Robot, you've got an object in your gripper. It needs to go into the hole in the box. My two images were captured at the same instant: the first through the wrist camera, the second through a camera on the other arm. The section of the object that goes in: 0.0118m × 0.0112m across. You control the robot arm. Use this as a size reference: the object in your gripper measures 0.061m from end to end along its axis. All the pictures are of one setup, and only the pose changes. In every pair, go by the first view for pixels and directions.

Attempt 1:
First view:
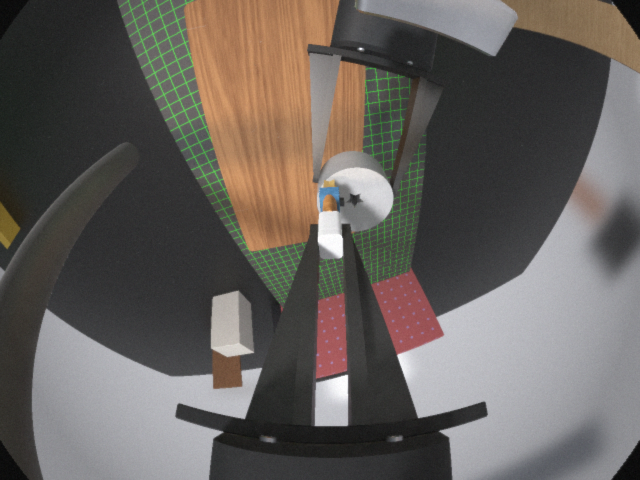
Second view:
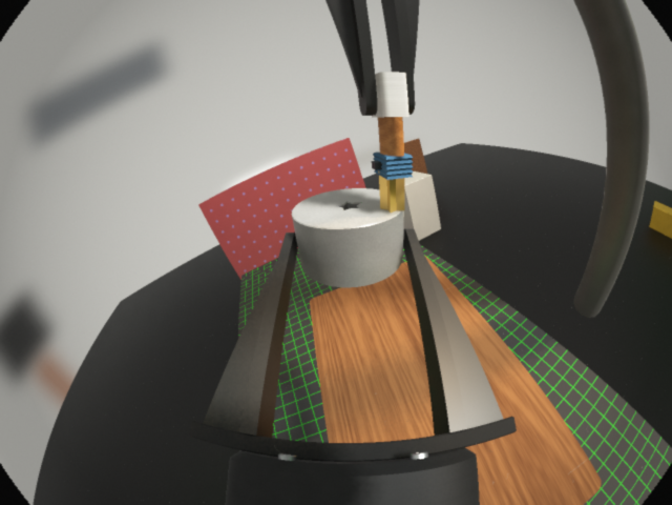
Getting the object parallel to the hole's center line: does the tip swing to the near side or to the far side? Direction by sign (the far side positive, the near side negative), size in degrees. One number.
0
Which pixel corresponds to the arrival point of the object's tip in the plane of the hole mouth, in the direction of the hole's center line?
[329, 185]

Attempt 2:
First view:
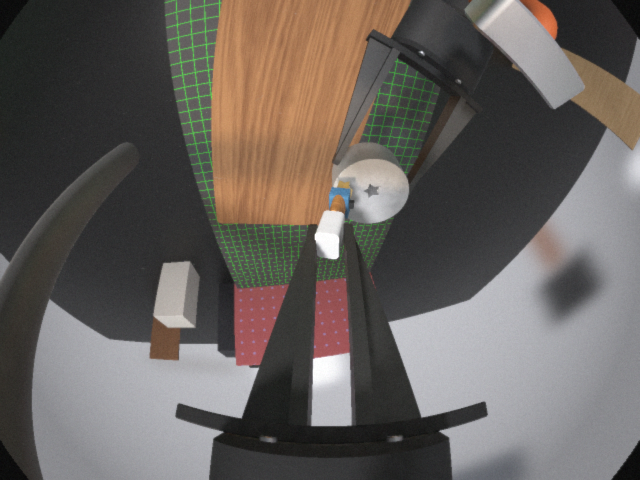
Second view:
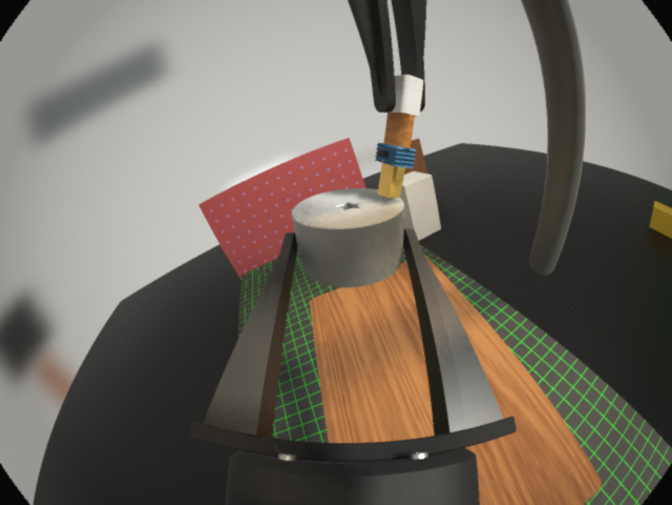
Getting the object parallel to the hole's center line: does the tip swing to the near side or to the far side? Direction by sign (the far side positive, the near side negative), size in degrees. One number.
-5
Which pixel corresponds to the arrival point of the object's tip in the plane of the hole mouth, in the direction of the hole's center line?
[344, 184]

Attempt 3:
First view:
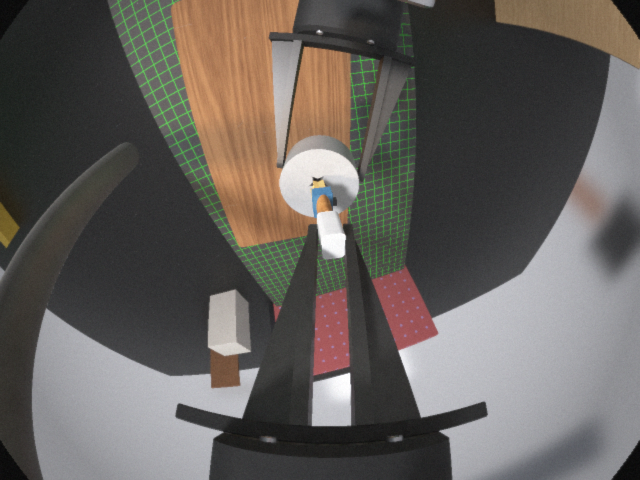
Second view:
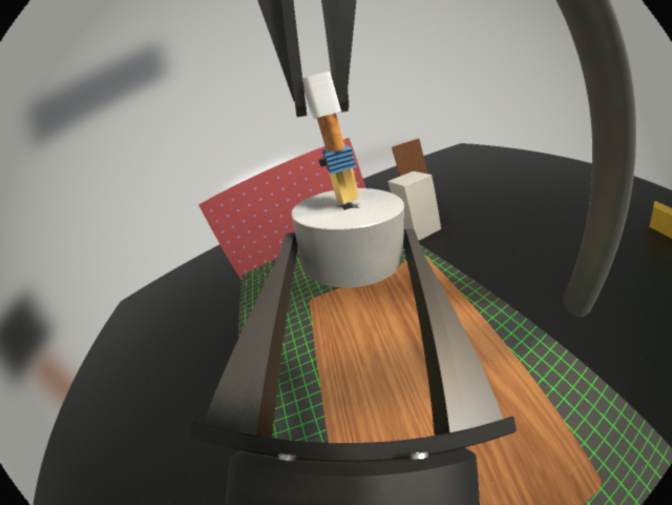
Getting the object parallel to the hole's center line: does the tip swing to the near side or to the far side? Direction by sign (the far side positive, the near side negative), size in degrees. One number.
-1
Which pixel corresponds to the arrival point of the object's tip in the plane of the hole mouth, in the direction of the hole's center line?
[318, 183]

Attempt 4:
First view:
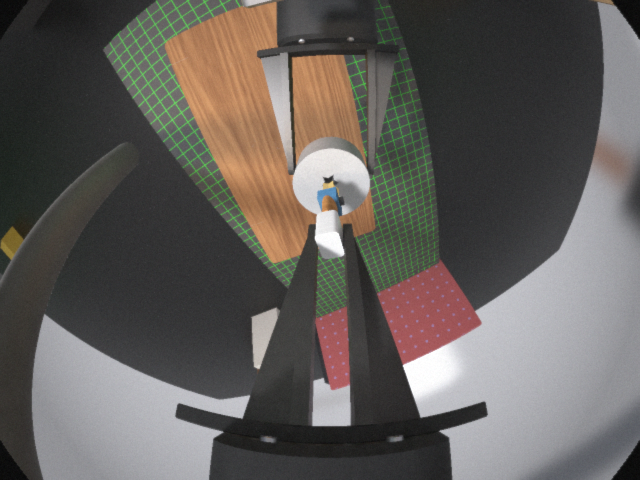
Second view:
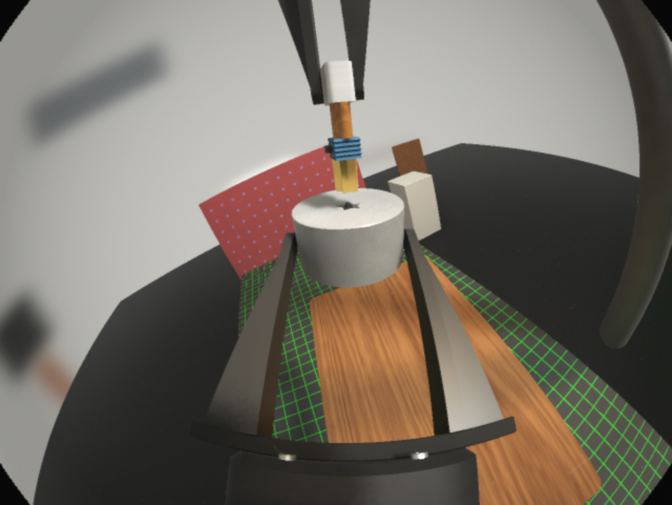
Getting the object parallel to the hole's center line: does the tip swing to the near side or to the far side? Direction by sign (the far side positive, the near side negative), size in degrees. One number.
0
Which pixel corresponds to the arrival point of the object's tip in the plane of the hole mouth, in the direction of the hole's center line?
[329, 182]

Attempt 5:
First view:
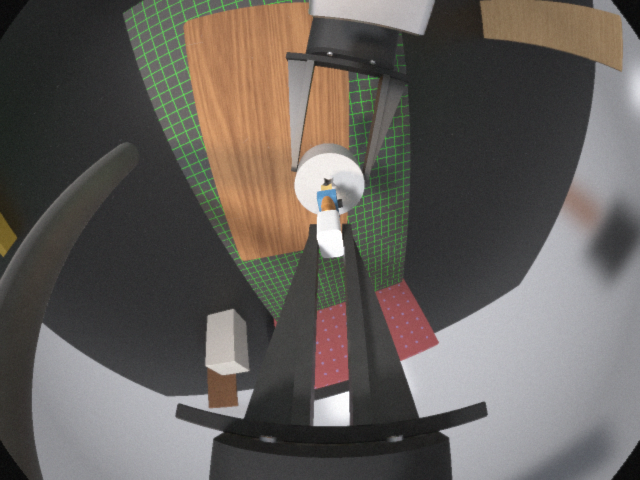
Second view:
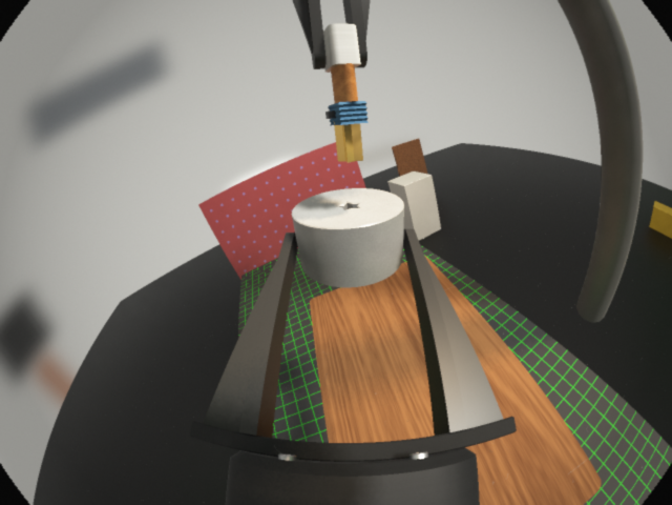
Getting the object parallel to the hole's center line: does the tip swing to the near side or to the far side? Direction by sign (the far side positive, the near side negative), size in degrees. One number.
0
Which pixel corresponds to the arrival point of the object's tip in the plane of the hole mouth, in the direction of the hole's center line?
[326, 177]

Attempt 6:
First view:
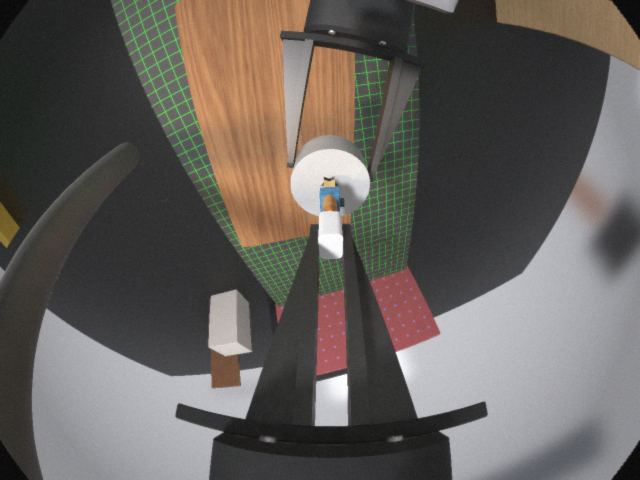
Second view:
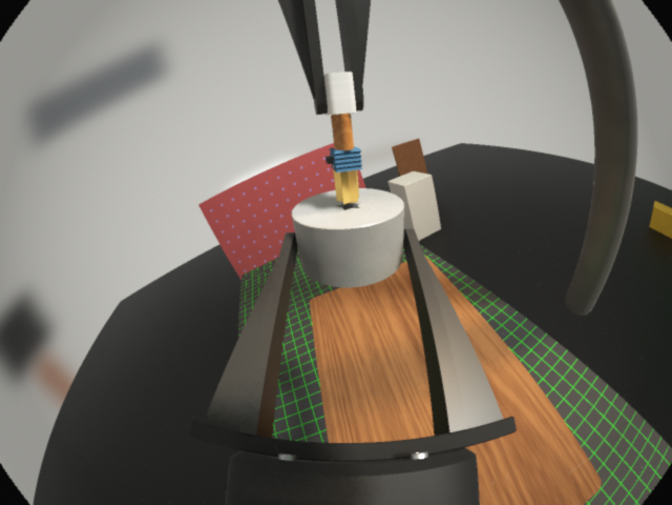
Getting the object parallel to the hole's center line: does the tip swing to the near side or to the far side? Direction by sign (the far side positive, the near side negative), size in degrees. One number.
0
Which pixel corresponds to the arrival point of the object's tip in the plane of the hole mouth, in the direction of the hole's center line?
[329, 183]
